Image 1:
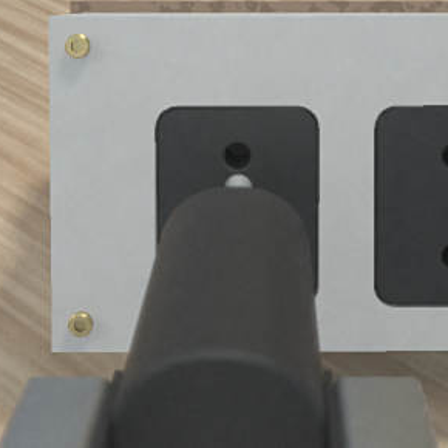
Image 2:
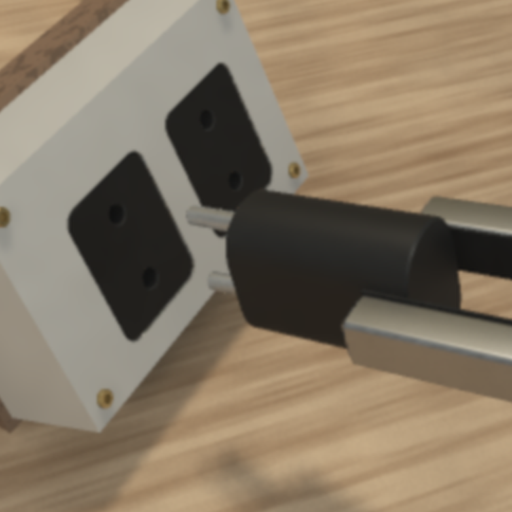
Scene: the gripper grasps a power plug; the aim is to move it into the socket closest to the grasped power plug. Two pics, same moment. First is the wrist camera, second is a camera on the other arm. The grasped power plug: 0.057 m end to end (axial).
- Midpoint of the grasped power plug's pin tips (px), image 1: [239, 241]
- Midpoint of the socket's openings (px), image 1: [237, 207]
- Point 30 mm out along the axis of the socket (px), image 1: [231, 254]
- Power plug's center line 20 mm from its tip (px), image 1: [234, 304]
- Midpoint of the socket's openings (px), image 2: [134, 246]
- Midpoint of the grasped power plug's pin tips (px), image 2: [201, 248]
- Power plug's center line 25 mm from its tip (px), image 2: [296, 266]
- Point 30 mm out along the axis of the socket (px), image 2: [233, 248]
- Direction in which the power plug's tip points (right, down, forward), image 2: [-0.80, -0.14, 0.59]
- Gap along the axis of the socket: 19.8 mm
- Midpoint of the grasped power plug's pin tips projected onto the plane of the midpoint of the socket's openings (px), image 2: [137, 246]
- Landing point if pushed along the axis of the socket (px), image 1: [241, 211]

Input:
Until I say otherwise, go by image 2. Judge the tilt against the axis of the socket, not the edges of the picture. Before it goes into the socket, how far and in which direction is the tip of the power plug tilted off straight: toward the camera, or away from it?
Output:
5.9° toward the camera

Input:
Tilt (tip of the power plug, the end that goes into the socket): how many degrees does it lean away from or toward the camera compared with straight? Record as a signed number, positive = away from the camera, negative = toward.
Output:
-5.9°

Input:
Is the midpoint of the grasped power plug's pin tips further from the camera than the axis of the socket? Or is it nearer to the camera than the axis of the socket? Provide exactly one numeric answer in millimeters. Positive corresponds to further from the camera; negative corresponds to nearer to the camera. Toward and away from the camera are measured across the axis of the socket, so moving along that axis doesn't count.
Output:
1.2

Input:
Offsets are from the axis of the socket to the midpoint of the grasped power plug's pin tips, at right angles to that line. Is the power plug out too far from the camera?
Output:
Yes
